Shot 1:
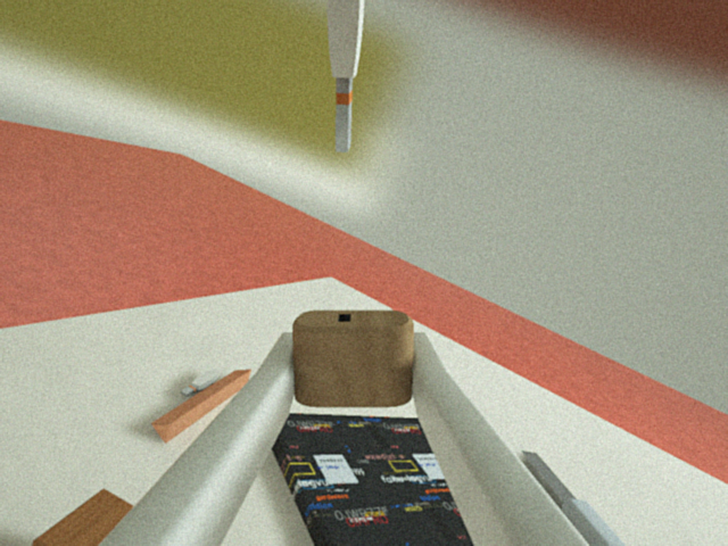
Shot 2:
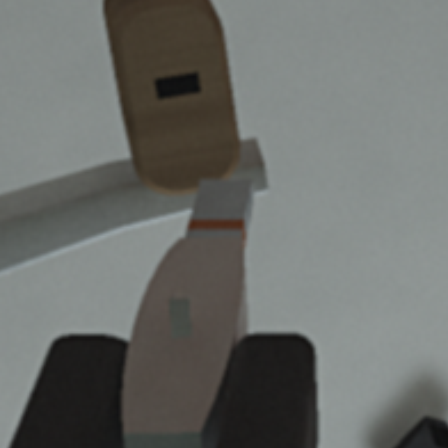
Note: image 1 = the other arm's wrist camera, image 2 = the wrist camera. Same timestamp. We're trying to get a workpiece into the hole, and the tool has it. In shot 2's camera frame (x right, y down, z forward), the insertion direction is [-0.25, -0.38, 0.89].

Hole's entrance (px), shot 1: [344, 317]
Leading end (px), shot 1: [343, 149]
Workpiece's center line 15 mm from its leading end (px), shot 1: [344, 61]
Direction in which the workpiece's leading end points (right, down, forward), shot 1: [-0.04, 0.88, 0.47]
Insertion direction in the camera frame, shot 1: [0.00, 0.97, 0.23]
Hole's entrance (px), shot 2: [177, 85]
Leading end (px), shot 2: [227, 189]
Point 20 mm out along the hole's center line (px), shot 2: [200, 146]
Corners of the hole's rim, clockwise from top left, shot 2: [153, 78], [198, 71], [201, 92], [157, 99]
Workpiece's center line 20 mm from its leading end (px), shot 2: [201, 299]
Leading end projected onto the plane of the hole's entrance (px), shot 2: [186, 84]
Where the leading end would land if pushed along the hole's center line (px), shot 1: [344, 315]

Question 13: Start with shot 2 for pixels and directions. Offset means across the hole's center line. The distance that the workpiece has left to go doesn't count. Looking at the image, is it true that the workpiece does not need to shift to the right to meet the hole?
Yes

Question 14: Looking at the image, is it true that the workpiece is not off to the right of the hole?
No

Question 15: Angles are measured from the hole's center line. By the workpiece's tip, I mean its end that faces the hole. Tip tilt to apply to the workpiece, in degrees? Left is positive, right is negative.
+15°

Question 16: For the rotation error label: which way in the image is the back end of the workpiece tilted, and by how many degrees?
Left, 15°
